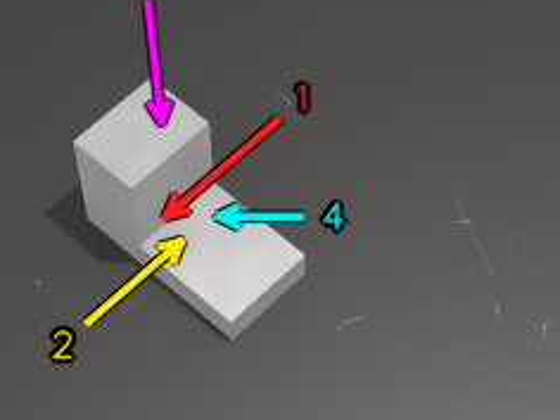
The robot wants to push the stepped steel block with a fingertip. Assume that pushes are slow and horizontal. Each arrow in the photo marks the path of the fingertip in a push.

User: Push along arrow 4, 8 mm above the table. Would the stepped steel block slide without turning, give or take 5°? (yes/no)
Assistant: no
